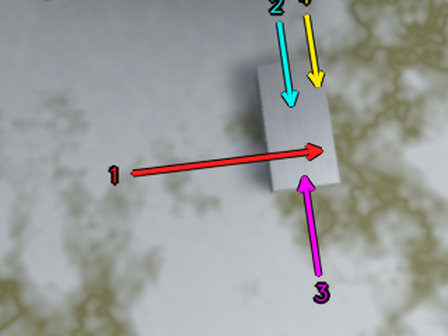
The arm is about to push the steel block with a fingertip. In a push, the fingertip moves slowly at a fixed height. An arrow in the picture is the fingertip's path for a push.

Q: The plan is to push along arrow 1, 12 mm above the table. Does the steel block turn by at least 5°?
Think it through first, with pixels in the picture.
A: The push goes from [133, 173] to [319, 150].
In the picture, it goes mostly right.
The center of mass is at [294, 127].
The push's line passes below the center of mass.
Pushing right, below the center of mass, turns it counterclockwise.
Answer: Yes.
